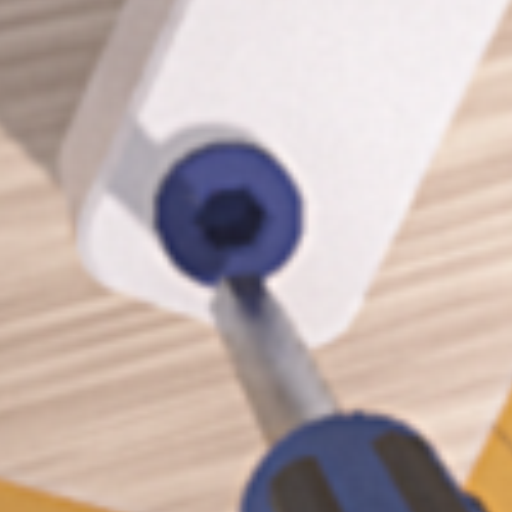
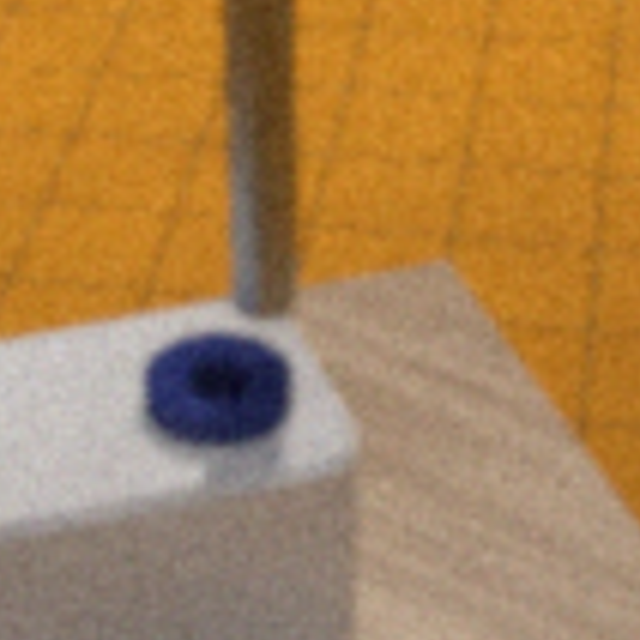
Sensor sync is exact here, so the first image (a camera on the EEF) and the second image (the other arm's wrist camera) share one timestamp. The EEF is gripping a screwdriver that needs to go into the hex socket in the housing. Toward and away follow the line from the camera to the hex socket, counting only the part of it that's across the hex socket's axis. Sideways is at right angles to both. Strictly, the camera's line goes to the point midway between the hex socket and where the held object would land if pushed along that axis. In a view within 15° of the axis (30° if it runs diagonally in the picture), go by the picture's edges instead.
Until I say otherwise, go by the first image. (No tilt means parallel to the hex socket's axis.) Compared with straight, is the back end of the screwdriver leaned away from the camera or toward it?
Toward the camera
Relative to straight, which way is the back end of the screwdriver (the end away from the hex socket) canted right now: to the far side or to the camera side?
Camera side
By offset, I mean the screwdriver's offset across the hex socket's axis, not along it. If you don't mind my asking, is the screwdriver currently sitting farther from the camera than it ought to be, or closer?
farther
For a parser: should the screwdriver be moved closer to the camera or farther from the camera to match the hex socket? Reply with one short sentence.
It should be moved closer to the camera.
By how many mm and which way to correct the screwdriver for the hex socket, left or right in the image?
3.6 mm right
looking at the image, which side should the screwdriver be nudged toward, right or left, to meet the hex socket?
right
